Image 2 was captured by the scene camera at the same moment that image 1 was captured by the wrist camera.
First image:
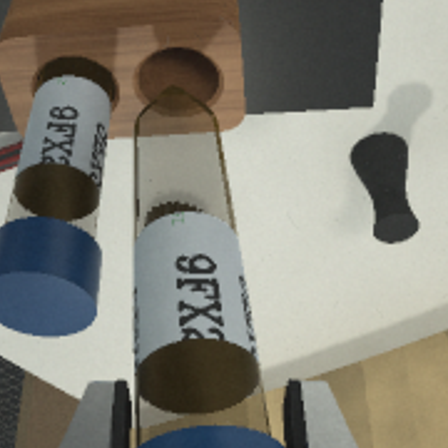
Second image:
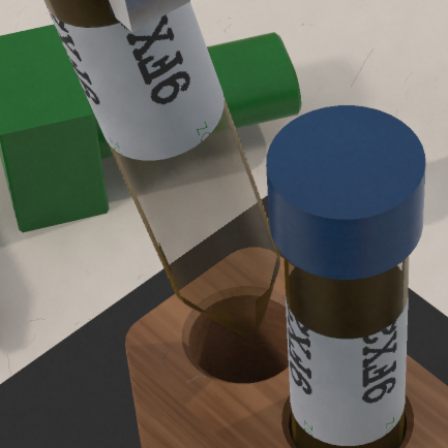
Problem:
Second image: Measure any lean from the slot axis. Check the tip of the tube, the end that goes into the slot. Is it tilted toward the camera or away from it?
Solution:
Away from it
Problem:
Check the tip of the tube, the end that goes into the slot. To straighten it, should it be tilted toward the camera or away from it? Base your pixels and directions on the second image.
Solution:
Toward the camera
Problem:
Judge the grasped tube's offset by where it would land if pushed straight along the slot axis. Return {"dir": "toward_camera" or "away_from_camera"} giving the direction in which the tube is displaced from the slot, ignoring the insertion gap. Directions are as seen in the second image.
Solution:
{"dir": "toward_camera"}
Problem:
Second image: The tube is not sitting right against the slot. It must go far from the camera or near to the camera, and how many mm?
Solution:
Far from the camera, by 1.0 mm.
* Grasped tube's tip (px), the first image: [173, 93]
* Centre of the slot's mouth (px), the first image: [178, 83]
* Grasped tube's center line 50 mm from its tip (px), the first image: [183, 216]
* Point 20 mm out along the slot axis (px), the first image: [176, 135]
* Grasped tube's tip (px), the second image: [248, 324]
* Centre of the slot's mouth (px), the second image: [244, 334]
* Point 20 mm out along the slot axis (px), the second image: [239, 266]
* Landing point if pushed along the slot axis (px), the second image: [249, 338]
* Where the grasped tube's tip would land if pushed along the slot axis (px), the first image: [173, 83]
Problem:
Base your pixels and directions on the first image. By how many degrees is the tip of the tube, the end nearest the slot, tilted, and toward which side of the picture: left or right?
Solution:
3.6° to the left
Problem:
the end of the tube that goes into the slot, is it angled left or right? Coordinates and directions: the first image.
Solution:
left
